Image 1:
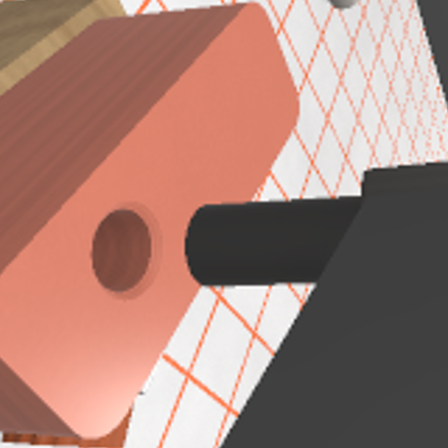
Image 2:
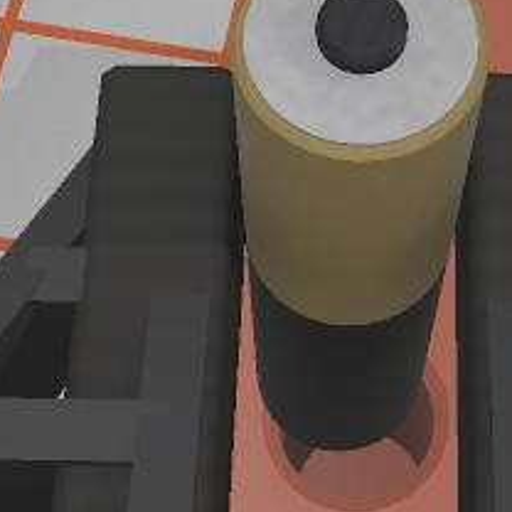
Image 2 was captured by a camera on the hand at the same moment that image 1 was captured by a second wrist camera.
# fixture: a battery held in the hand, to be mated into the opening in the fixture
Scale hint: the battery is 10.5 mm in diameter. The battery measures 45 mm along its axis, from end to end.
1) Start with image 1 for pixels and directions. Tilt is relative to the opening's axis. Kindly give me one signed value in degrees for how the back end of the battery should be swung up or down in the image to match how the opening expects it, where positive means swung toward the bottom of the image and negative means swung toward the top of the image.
+2°
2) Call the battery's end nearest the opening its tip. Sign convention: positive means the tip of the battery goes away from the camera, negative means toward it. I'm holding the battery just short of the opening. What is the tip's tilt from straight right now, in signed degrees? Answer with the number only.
-3
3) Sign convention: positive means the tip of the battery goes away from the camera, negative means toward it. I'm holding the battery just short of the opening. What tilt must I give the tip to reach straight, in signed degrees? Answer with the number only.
3
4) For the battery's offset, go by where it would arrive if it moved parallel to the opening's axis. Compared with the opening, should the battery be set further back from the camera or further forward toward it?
Further back
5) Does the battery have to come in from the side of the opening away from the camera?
No
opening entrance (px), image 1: (129, 250)
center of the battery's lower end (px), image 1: (206, 245)
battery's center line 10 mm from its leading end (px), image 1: (279, 242)
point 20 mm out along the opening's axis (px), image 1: (264, 248)
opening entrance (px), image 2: (356, 416)
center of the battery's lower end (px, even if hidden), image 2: (339, 370)
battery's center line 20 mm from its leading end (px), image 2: (346, 255)
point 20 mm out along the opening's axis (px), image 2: (352, 339)
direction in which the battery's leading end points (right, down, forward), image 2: [-0.05, 0.50, 0.87]
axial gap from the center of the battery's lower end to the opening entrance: 12.2 mm
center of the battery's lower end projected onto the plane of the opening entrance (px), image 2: (342, 414)
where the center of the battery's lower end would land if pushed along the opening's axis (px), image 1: (125, 246)
